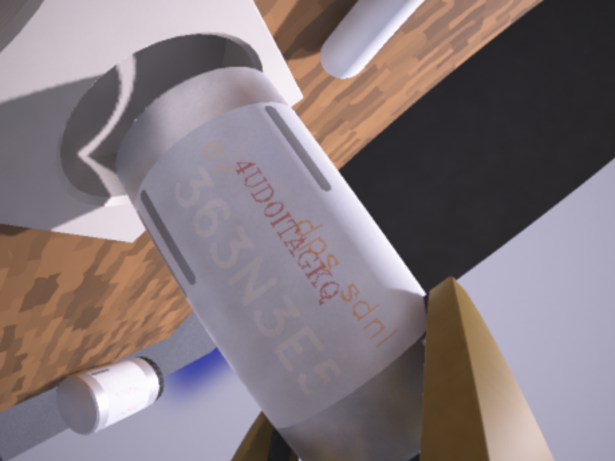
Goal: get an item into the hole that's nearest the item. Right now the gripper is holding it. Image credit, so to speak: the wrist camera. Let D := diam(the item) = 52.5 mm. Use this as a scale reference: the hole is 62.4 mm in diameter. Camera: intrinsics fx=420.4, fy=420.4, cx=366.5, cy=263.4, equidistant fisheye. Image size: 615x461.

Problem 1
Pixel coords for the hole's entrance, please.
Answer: (165, 128)

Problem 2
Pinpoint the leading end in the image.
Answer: (194, 129)

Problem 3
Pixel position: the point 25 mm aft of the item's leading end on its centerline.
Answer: (236, 195)

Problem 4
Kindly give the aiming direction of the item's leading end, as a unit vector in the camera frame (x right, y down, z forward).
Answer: [-0.58, -0.82, 0.03]

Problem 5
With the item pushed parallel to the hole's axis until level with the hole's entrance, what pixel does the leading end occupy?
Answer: (191, 124)

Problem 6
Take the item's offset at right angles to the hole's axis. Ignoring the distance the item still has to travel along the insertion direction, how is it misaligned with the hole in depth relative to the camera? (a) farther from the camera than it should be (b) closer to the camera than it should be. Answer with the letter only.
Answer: a

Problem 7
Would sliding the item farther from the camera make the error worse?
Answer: Yes

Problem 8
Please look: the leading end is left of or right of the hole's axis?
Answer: right

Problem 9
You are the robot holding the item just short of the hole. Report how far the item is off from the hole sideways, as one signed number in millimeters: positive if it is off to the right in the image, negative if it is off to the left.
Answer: +7 mm

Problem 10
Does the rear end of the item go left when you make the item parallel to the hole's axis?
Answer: no

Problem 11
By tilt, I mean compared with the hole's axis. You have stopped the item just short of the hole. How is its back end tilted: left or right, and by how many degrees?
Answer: Left, 2°

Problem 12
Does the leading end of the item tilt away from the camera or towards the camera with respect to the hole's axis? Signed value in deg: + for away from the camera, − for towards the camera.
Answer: -2

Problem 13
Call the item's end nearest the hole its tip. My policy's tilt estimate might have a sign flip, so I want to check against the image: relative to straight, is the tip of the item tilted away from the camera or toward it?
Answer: The tip is tilted toward the camera.
